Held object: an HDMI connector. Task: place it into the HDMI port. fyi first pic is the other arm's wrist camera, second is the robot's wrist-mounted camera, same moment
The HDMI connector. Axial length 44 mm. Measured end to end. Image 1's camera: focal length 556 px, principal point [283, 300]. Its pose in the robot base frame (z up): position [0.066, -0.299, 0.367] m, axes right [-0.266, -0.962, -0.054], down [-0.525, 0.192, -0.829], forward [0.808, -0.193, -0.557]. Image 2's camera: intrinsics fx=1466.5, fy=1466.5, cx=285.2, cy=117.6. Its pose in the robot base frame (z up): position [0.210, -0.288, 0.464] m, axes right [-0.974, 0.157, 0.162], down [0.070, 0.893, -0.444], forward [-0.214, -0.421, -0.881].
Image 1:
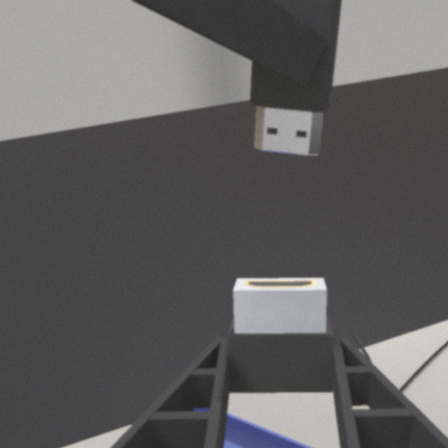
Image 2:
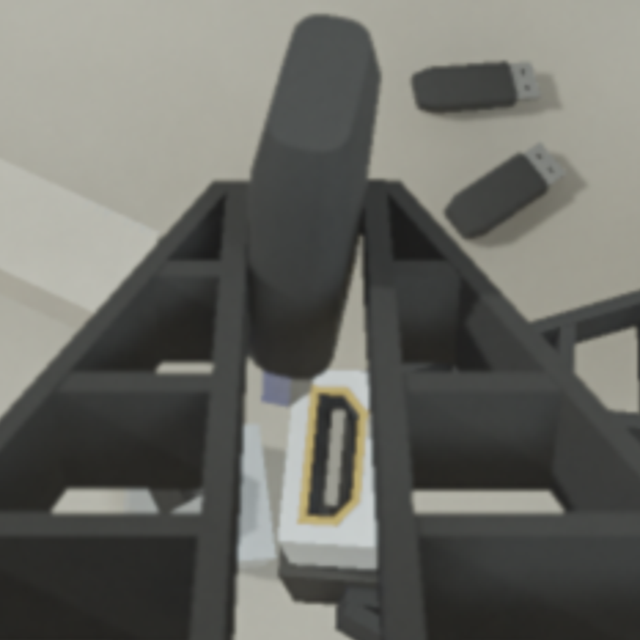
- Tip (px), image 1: [286, 151]
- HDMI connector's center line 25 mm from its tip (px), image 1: [296, 21]
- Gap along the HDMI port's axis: 29.4 mm
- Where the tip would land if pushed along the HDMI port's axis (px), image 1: [287, 283]
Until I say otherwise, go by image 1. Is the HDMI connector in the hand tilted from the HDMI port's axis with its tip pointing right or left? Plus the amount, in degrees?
Left, 5°
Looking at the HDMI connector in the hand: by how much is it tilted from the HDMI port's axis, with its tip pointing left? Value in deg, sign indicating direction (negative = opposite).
5
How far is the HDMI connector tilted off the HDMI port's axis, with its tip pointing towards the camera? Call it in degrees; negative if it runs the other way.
-10
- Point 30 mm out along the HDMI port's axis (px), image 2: [297, 357]
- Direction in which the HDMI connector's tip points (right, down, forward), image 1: [-0.08, 0.90, 0.43]
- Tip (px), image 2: [300, 344]
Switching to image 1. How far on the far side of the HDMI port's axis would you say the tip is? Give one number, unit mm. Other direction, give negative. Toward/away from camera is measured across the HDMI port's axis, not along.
0.0
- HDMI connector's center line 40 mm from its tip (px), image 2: [318, 110]
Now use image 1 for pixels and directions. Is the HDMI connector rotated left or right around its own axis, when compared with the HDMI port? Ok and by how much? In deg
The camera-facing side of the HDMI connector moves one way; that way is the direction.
Left, 7°
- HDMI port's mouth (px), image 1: [280, 284]
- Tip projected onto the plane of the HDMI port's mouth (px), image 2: [335, 440]
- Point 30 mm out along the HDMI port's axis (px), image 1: [278, 148]
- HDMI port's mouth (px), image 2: [334, 454]
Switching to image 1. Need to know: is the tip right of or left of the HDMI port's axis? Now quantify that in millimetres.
Right, 1.6 mm
